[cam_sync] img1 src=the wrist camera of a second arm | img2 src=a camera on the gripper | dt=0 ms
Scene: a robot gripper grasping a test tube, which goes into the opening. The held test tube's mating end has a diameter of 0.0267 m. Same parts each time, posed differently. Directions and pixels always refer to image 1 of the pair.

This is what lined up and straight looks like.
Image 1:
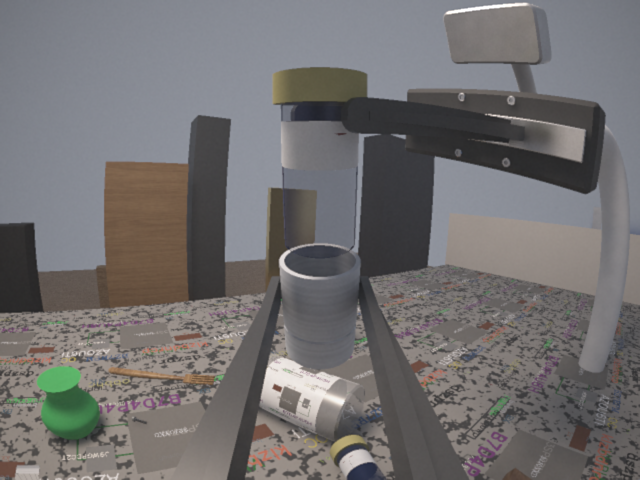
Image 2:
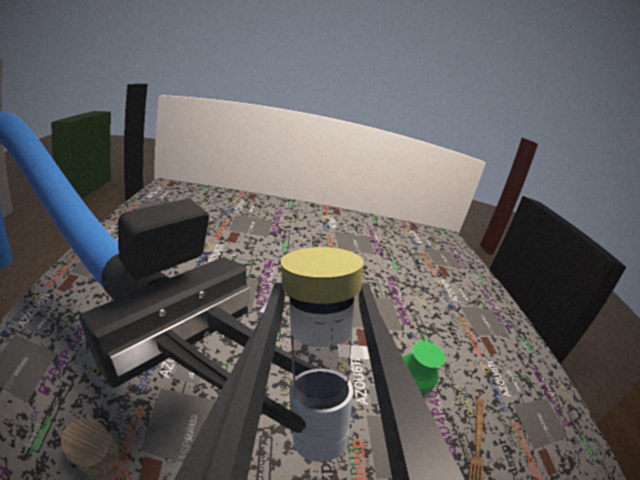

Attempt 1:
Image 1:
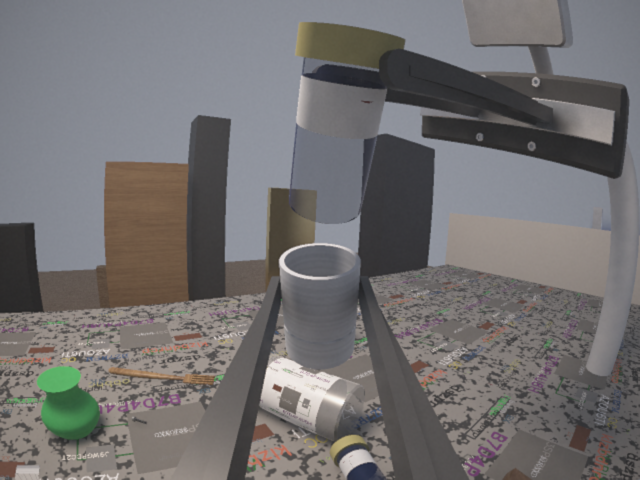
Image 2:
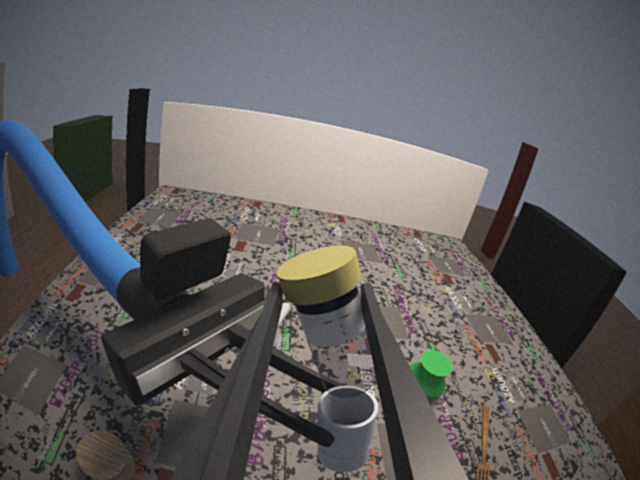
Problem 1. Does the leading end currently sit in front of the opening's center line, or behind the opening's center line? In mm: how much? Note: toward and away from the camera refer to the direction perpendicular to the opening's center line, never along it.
1.3 mm behind
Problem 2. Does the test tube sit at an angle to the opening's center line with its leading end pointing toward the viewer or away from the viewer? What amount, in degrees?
13.9° away
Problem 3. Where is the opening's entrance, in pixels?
(320, 259)
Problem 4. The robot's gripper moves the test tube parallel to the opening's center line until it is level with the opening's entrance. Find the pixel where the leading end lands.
(324, 257)

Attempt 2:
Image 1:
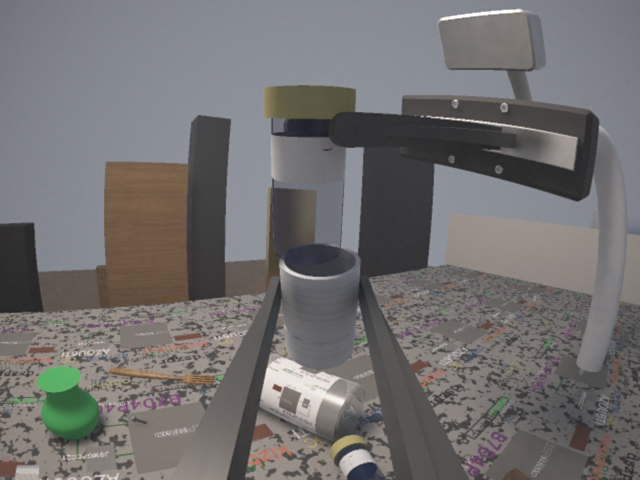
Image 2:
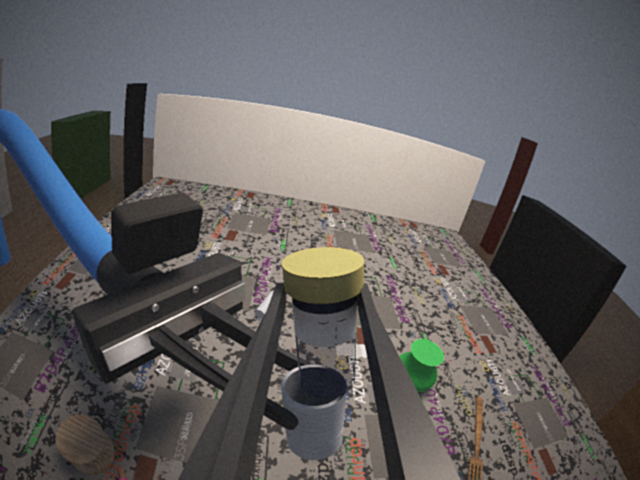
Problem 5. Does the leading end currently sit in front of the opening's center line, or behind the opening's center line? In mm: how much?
4.7 mm behind
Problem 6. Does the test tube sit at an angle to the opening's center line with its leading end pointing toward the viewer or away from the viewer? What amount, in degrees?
2.2° away
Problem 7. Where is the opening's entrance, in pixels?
(320, 259)
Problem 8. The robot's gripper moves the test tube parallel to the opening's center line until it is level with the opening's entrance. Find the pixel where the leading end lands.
(307, 254)

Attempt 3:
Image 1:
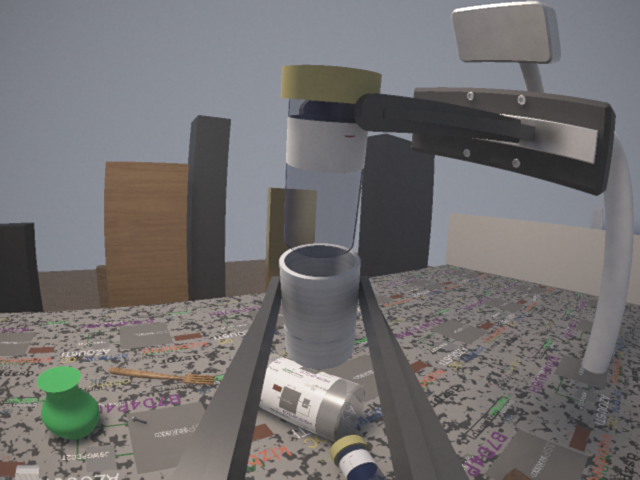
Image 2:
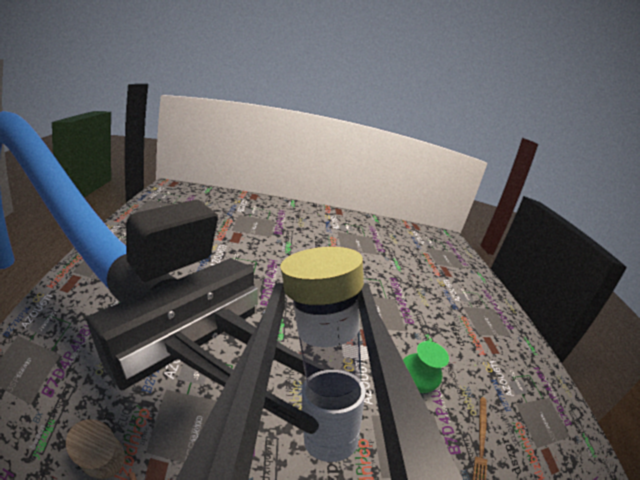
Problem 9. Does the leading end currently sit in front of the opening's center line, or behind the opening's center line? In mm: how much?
0.1 mm in front
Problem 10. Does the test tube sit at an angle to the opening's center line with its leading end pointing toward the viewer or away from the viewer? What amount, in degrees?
4.8° away
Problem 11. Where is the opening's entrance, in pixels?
(320, 259)
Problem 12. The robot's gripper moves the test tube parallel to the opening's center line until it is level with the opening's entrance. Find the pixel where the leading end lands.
(318, 259)

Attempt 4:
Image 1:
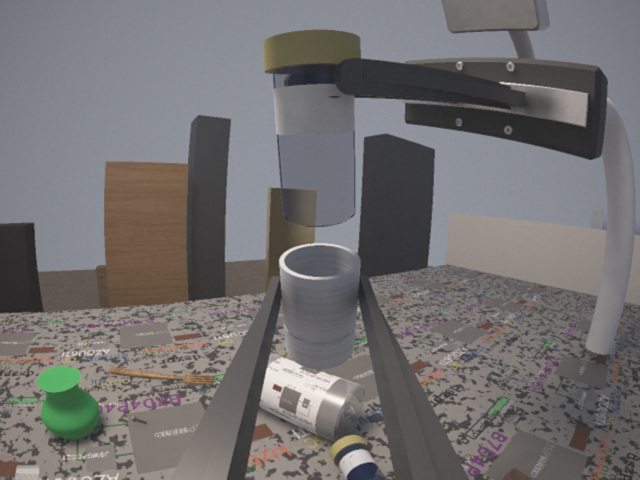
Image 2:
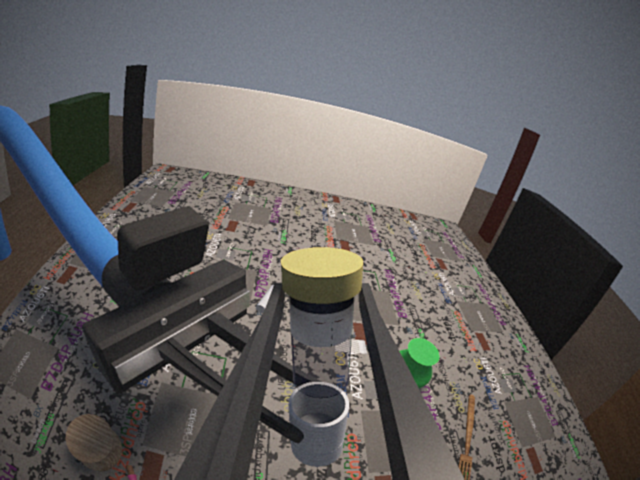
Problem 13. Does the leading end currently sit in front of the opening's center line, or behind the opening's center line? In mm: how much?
0.6 mm behind
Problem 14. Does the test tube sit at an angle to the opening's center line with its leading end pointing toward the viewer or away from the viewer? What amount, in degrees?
3.0° away
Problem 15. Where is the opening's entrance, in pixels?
(320, 259)
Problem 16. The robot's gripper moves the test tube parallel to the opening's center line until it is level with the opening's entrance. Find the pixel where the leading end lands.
(319, 258)

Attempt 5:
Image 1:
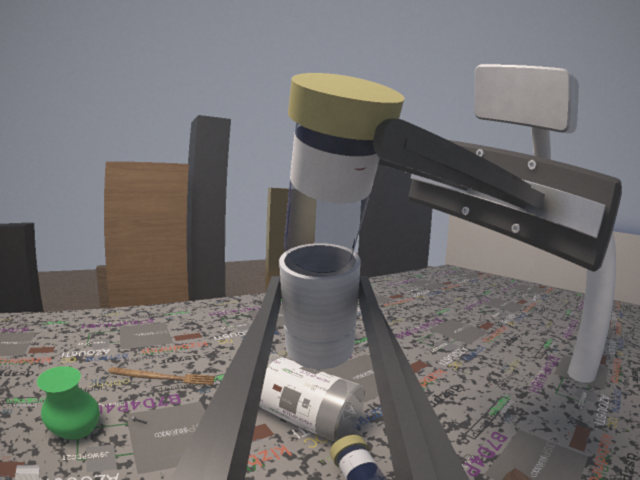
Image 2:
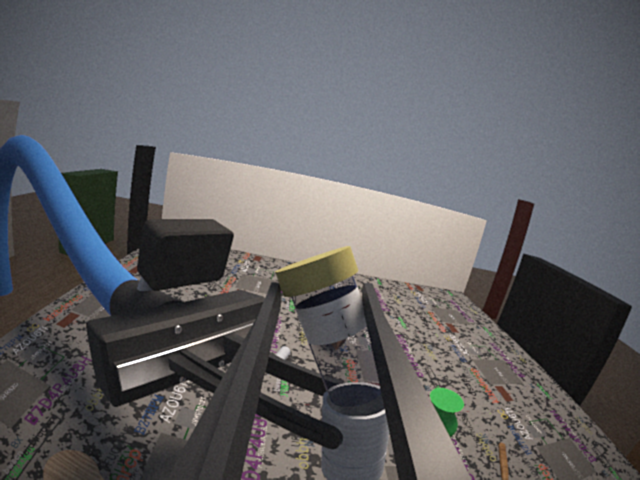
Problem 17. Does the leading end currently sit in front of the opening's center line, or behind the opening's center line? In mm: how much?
0.2 mm behind
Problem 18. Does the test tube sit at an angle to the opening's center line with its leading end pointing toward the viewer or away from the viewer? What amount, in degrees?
18.1° away
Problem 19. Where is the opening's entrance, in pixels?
(320, 259)
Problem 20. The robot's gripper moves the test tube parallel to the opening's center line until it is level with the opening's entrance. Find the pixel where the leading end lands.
(318, 259)
